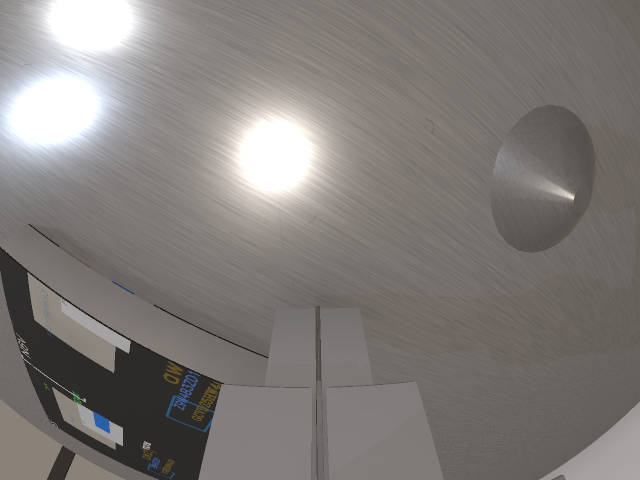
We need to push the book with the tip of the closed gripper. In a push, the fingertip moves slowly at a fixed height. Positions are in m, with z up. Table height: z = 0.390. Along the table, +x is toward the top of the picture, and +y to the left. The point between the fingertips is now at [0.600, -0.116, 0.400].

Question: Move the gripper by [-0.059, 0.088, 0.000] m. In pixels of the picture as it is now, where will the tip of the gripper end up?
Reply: [159, 394]

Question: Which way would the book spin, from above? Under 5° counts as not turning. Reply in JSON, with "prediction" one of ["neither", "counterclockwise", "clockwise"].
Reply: {"prediction": "neither"}
